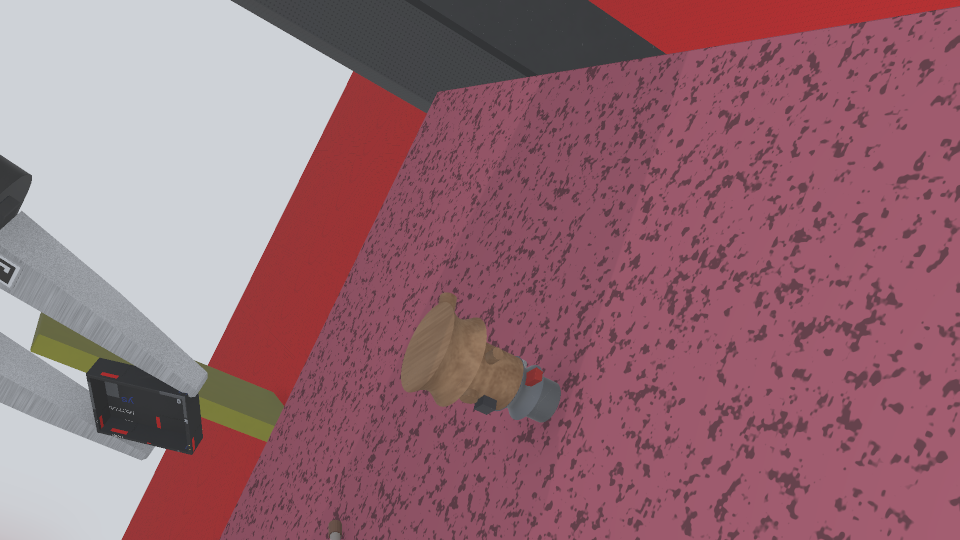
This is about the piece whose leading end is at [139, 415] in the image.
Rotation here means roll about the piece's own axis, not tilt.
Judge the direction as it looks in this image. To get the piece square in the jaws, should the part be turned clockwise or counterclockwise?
clockwise
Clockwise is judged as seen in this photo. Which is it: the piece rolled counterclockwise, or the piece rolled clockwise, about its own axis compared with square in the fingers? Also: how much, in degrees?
counterclockwise, 30.2°
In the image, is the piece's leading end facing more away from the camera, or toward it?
toward
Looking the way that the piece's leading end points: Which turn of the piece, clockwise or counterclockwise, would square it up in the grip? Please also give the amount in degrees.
counterclockwise, 30.2°
